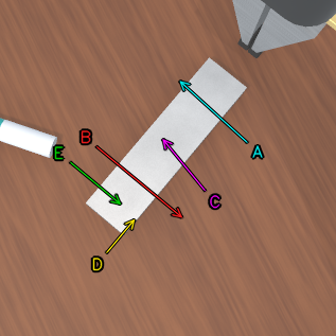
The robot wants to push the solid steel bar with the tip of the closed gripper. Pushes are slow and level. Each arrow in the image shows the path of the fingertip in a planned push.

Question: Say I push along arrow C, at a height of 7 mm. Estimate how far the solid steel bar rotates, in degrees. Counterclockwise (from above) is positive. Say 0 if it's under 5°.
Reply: 0
